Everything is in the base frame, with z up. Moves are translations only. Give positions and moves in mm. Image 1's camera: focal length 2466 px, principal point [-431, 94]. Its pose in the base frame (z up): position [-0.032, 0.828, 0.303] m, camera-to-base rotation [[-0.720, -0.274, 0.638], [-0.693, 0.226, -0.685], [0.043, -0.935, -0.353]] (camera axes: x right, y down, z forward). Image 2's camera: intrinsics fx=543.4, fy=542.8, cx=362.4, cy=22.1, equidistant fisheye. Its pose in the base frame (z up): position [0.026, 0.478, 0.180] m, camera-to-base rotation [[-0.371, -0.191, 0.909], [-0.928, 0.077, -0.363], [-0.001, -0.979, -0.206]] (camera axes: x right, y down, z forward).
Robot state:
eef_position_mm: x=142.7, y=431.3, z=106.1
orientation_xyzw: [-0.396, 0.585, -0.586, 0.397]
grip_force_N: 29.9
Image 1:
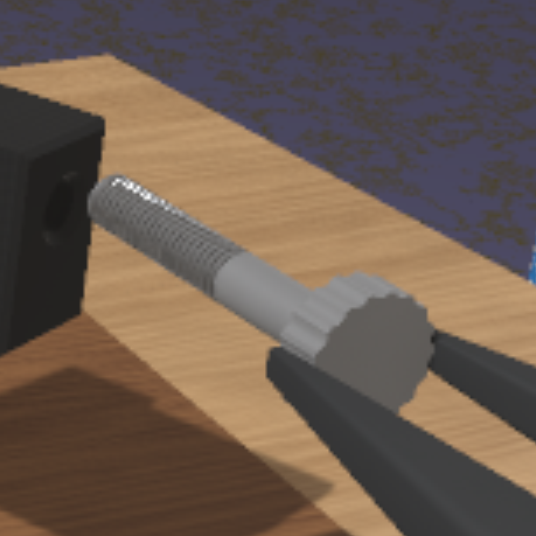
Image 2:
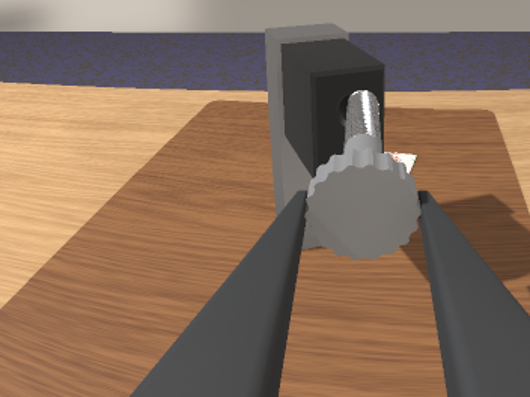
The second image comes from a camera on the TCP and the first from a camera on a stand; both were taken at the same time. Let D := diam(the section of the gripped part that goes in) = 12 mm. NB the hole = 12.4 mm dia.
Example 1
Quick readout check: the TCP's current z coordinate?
106.1
